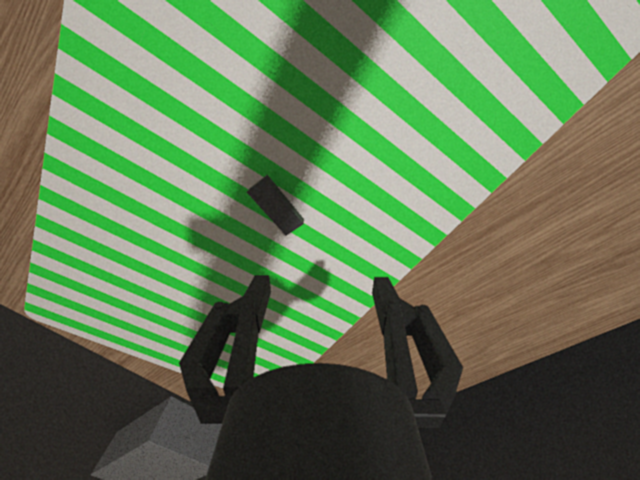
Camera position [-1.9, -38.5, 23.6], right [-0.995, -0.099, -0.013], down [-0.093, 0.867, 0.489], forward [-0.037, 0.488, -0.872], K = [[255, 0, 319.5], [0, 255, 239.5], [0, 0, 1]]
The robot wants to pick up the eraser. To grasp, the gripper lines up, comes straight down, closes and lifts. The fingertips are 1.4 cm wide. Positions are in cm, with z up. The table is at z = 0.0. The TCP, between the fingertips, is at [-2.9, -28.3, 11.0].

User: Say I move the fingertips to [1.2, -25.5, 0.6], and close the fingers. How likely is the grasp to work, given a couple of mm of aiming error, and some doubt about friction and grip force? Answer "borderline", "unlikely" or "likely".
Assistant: unlikely
